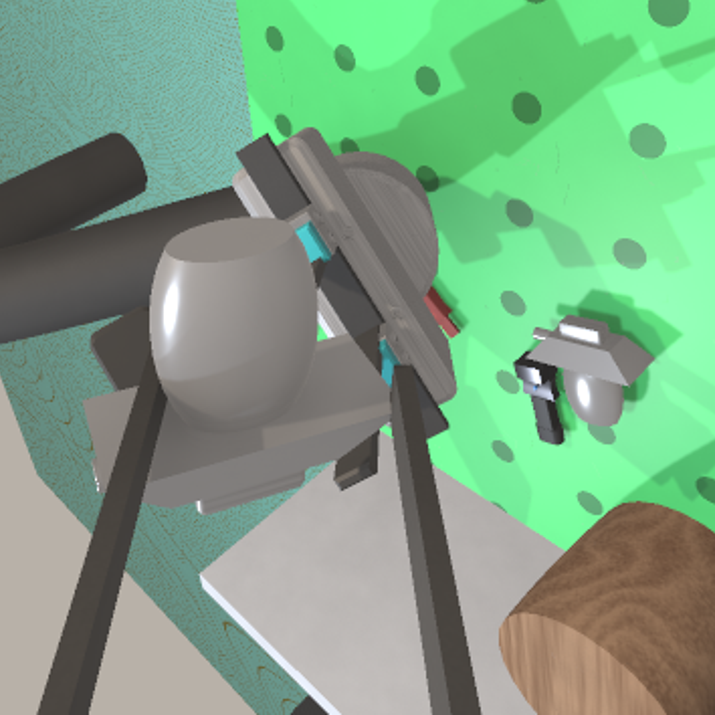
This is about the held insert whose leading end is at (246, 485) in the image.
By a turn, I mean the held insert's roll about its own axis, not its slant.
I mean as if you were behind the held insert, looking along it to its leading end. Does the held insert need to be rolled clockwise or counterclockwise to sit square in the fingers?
clockwise

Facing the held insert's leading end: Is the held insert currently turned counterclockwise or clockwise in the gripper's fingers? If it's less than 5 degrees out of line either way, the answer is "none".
clockwise
